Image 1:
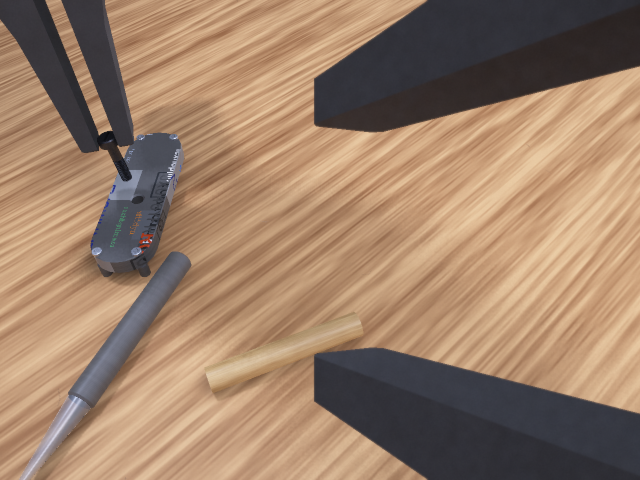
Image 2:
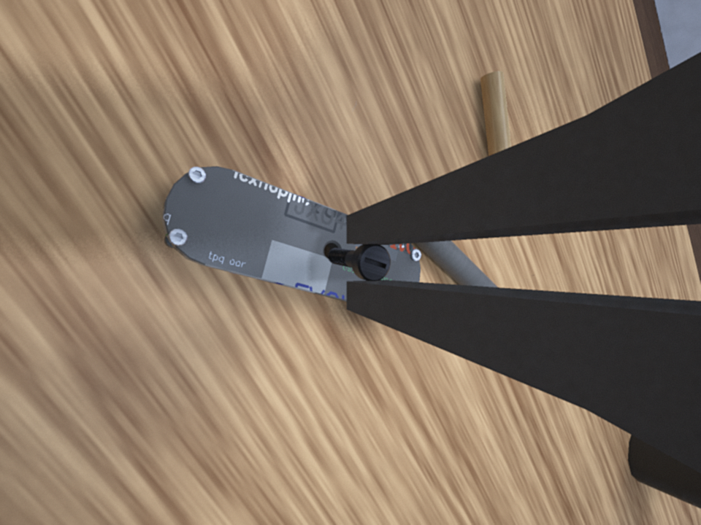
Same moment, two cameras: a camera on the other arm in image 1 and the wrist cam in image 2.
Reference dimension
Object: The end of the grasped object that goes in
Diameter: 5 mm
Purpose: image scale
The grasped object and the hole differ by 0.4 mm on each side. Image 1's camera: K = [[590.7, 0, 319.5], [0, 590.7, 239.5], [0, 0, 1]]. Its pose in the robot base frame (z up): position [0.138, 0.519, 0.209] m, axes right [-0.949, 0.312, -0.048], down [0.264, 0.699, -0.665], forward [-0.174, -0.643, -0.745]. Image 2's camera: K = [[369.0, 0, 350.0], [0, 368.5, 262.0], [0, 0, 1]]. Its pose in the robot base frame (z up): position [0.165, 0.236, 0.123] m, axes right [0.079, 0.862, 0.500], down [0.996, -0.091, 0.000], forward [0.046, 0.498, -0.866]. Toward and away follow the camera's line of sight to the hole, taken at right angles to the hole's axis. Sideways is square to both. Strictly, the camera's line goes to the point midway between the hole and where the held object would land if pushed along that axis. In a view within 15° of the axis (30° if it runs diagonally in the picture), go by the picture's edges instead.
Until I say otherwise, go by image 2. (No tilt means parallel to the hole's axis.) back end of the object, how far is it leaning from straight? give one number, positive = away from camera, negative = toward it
-3.9°

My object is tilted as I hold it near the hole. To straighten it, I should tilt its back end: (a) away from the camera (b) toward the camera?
a
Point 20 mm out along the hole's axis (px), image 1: (125, 167)
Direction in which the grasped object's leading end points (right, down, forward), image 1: [0.15, 0.69, 0.71]

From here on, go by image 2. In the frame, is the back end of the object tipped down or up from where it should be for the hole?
down

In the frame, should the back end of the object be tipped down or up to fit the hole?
up
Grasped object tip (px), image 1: (127, 178)
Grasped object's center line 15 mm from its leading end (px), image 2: (357, 259)
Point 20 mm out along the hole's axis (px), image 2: (364, 249)
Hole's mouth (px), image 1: (137, 198)
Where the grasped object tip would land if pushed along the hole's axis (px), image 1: (133, 193)
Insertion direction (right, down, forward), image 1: [0.05, 0.66, 0.75]
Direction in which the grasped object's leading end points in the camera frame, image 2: [-0.44, -0.09, 0.89]

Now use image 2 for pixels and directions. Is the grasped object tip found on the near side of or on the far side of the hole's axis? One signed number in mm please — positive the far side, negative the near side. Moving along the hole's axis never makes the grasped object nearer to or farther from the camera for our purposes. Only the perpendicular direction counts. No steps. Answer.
-4.4
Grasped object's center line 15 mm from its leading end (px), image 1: (115, 153)
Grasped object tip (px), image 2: (334, 255)
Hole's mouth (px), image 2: (332, 251)
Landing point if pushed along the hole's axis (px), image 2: (320, 256)

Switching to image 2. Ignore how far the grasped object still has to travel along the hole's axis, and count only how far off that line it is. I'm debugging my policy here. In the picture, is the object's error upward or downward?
Downward

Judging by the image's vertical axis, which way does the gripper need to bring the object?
Up

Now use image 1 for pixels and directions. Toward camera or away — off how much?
4.6 mm away from the camera.
